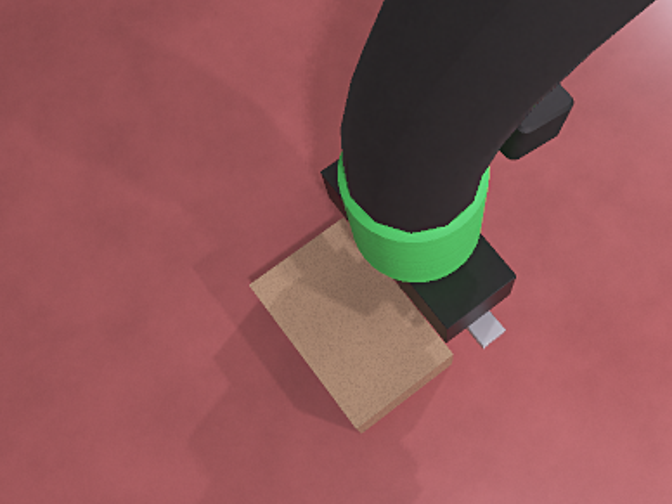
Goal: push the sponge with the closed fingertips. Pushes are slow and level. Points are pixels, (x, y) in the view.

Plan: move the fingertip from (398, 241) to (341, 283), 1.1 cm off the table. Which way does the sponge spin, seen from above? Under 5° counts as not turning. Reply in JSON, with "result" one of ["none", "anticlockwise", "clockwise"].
{"result": "anticlockwise"}
